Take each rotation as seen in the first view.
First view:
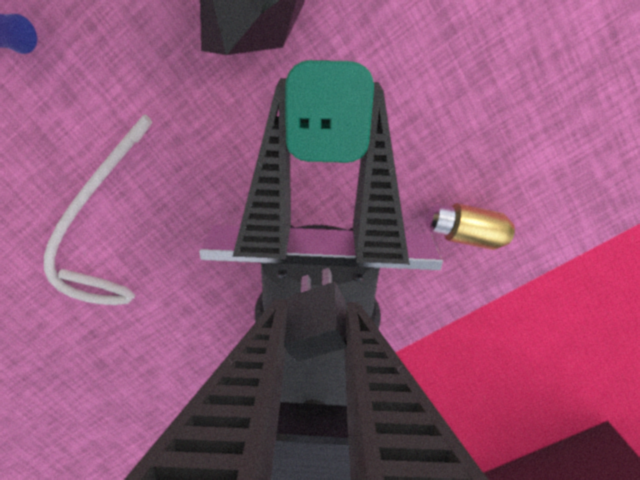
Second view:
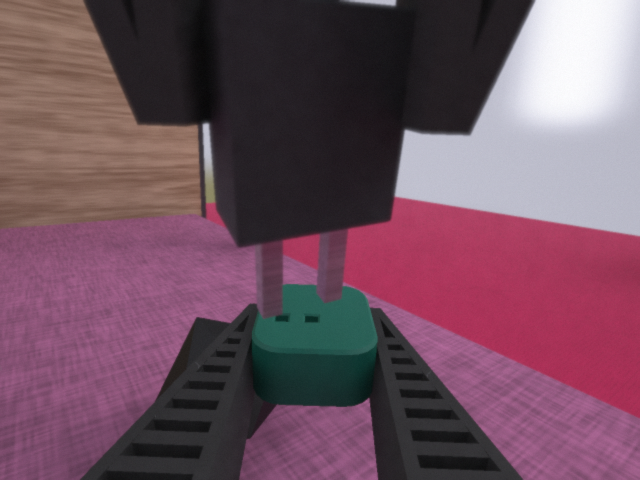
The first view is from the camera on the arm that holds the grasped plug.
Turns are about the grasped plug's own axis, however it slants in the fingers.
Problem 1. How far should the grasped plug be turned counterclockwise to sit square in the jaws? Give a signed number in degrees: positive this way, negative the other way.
-26
